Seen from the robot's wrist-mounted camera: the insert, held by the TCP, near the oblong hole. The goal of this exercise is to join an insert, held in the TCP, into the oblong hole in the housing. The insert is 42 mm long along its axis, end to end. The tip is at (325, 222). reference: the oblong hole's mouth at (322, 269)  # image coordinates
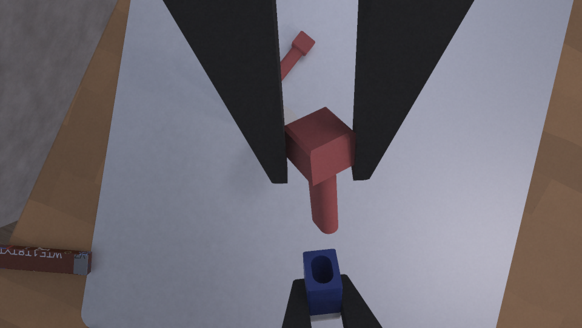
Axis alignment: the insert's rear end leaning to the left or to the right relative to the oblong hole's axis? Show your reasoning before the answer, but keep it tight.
Tip at (325, 222)
30 mm back along its center line: (320, 158)
If it were straight, that would be at (325, 158)
The difference has a component of 5.0 px to the left
At about 3.43 px/mm, that's 5.0 / 3.43 = 1.5 mm
Its rear end leans asin(1.5 / 30) = 3° that way, so its tip points to the right
Answer: left

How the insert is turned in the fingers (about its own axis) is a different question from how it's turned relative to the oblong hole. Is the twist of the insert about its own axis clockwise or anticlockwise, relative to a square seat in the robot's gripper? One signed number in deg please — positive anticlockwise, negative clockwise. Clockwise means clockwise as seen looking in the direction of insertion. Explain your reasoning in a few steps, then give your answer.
Across its tip, its midline runs from (317, 226) to (332, 217)
Square in the fingers, that would run from (315, 222) to (334, 221)
So it's rolled about 30° anticlockwise
Answer: +30

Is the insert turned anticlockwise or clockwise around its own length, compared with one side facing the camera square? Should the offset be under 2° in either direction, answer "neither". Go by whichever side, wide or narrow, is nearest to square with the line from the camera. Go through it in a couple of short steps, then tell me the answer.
Across its tip, its midline runs from (317, 226) to (332, 217)
Square to the camera, that would run from (315, 222) to (334, 221)
So it's rolled about 31° anticlockwise
Answer: anticlockwise

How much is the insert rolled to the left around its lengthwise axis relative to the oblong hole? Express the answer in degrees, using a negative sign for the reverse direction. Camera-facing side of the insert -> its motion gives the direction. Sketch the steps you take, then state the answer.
Across its tip, its midline runs from (317, 226) to (332, 217)
Matched to the oblong hole, that would run from (315, 223) to (334, 220)
So it's rolled about 26° to the right
Answer: -26
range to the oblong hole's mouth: 18.3 cm
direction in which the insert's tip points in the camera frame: [0.10, 0.70, 0.71]
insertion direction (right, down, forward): [0.05, 0.71, 0.71]
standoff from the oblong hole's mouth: 26.8 mm
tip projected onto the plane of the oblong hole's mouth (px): (324, 266)
